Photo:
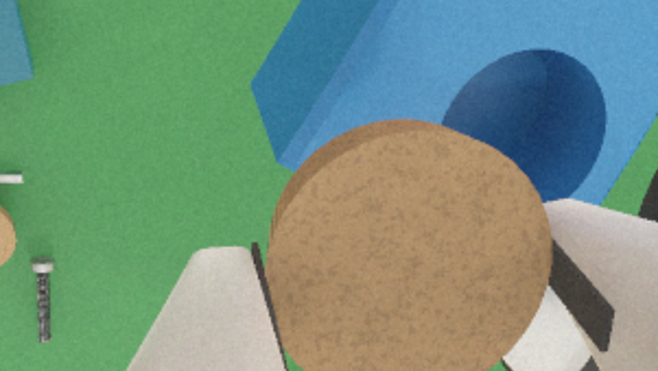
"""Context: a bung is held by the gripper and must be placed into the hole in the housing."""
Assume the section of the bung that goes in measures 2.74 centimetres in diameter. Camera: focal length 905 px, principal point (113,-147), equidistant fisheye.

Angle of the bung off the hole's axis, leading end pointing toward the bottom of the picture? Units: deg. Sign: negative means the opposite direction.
11.0

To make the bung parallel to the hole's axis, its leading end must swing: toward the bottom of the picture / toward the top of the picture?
Up

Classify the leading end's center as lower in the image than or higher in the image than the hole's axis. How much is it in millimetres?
0 mm

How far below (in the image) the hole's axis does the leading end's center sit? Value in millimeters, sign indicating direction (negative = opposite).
0

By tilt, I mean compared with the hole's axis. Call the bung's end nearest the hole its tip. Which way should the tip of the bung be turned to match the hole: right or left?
Left

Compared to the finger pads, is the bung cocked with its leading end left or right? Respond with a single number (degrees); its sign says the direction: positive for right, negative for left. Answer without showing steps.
4.6
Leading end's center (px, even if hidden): (377,212)
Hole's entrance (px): (524,139)
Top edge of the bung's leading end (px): (382,130)
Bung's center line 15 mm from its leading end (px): (398,249)
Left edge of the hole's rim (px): (436,146)
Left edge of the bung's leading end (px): (293,214)
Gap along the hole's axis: 19 mm
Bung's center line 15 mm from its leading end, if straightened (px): (409,273)
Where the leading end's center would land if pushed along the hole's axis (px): (344,151)
